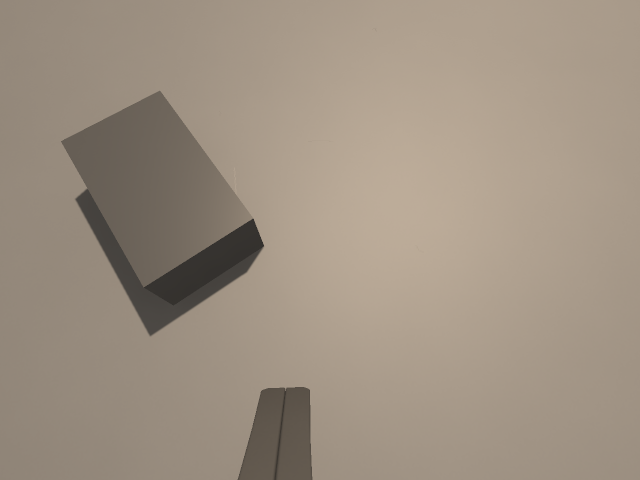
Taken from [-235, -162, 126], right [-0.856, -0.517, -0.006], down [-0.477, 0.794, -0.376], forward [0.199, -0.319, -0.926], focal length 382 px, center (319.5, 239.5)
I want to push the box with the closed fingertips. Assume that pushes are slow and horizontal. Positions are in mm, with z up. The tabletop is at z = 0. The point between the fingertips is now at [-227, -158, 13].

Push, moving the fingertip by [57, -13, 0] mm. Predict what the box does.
It slides, and turns clockwise by about 15° (seen from above).

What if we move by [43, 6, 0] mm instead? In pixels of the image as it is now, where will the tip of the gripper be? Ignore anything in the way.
[151, 332]
